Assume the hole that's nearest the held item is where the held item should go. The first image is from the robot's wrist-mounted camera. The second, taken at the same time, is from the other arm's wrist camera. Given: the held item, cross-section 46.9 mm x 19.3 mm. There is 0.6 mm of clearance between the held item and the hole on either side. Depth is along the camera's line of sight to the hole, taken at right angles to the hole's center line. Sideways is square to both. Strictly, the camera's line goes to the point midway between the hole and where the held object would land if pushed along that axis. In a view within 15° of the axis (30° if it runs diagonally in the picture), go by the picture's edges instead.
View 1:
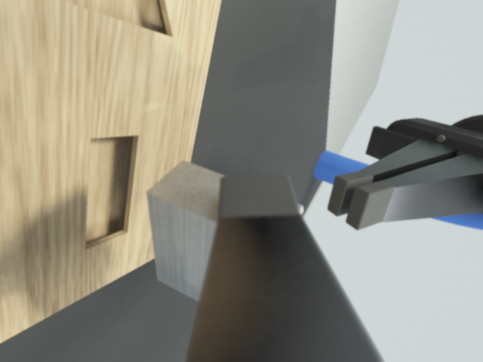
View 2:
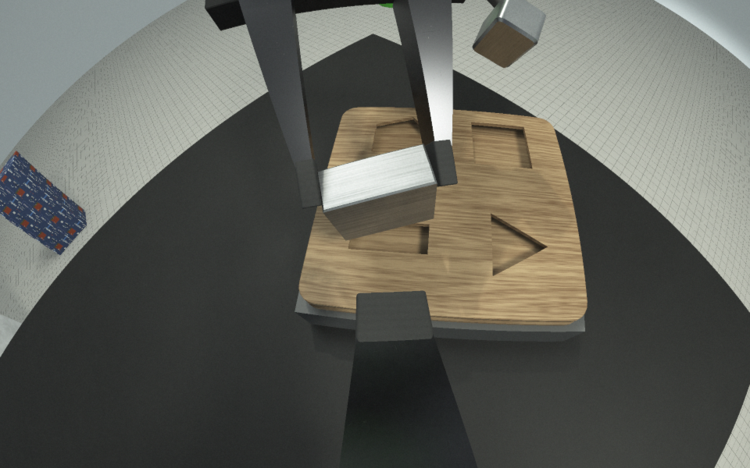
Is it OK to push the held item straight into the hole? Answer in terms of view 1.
No. Tilt the held item's back end 7° down in the image and 9° toward the camera, pivoting on its leading end. Turn it 19° clockwise, as seen from its back end. Shift the held item 1.5 mm down in the image and 1.0 mm toward the camera. Then guide it straight in.
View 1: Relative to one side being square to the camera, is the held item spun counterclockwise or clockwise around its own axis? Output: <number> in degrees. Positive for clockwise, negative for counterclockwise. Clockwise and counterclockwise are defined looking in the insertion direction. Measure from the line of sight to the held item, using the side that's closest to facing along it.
35
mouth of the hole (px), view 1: (111, 192)
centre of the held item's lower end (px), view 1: (167, 223)
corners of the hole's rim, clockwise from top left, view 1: (90, 138), (138, 135), (127, 232), (85, 250)
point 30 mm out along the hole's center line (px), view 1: (163, 226)
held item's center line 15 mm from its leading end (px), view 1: (203, 239)
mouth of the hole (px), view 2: (389, 236)
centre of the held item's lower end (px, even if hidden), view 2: (385, 213)
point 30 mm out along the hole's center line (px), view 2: (385, 210)
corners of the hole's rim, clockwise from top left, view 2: (353, 219), (429, 224), (427, 254), (348, 248)
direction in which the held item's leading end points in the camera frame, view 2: [0.13, 0.29, 0.95]
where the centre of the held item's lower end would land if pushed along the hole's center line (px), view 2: (389, 239)
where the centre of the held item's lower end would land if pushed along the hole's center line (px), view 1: (115, 190)
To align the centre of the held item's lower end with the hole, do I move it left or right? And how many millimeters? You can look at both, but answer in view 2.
0.0 mm
